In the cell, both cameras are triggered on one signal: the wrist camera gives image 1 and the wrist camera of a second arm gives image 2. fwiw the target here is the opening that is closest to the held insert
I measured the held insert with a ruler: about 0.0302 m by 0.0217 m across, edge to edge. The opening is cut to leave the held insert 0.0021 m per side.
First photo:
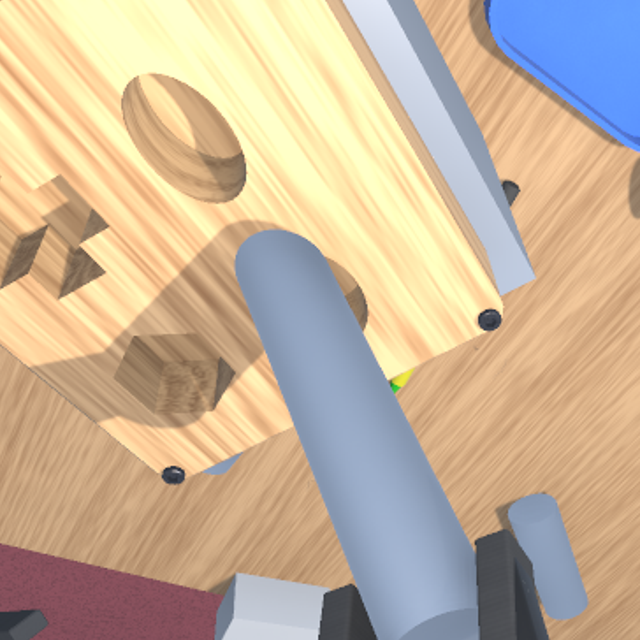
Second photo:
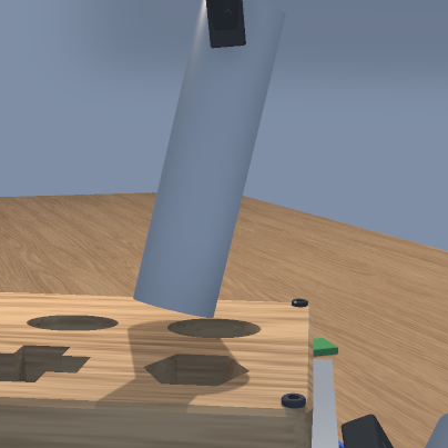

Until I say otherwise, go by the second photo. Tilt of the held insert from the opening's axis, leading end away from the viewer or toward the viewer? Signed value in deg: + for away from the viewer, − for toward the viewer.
-9
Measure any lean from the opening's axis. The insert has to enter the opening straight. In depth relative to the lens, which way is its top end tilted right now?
Away from the lens
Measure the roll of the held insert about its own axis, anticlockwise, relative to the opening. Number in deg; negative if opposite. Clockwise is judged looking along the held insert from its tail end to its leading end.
0
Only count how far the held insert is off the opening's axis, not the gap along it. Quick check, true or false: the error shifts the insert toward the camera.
False
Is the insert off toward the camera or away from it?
away
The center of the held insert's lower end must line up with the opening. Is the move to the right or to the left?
Right
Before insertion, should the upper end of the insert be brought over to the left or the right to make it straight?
left
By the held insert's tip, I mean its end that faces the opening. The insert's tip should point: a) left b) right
b
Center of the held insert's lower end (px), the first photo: (284, 274)
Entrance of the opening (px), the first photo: (315, 302)
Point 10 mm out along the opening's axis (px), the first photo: (315, 324)
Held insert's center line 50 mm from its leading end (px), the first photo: (346, 412)
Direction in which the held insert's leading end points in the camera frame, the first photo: [-0.41, -0.70, 0.59]
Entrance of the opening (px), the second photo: (214, 327)
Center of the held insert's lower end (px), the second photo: (173, 307)
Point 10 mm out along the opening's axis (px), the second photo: (214, 301)
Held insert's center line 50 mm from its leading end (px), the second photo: (205, 172)
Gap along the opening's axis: 6.8 mm
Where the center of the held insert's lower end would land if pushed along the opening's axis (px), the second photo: (173, 325)
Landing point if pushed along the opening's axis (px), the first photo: (285, 260)
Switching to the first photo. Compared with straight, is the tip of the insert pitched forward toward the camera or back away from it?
The tip is pitched forward toward the camera.
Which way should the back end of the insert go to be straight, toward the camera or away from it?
Toward the camera, by 4°.
